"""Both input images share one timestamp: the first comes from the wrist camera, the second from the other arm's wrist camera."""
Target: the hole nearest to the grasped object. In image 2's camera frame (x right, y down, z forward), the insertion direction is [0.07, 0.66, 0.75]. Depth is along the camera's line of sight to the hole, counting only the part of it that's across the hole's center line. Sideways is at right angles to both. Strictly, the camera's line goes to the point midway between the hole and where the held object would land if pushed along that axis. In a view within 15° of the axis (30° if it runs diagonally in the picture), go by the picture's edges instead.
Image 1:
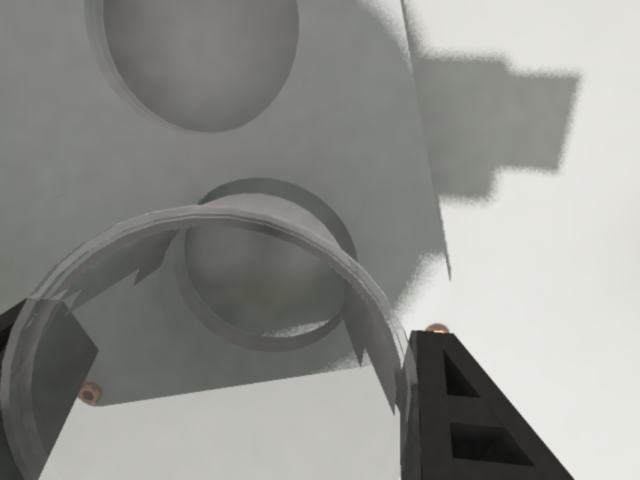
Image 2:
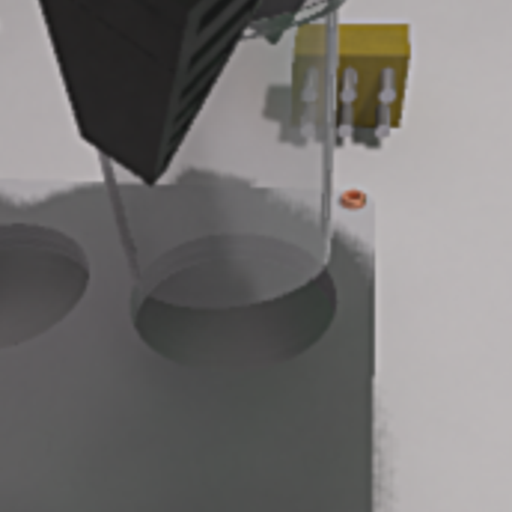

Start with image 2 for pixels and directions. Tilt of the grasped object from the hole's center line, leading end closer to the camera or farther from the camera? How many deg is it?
Closer, 10.4°

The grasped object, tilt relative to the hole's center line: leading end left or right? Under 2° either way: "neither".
Right
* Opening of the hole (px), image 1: [264, 270]
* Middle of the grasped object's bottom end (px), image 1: [253, 289]
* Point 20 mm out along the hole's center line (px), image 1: [244, 307]
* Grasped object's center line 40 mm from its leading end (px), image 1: [226, 374]
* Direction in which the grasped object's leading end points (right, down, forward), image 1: [-0.04, -0.20, 0.98]
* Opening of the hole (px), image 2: [232, 296]
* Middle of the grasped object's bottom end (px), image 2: [228, 253]
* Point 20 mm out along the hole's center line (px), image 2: [228, 223]
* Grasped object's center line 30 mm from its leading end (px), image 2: [212, 113]
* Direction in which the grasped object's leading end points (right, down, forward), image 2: [0.13, 0.78, 0.61]
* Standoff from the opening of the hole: 12.0 mm
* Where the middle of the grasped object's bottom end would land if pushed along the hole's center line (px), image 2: [230, 295]
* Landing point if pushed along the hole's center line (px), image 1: [264, 268]

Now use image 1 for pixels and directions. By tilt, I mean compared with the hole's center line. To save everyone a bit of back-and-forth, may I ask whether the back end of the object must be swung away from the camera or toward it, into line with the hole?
Away

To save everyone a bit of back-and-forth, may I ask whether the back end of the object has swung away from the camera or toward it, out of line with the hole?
Toward
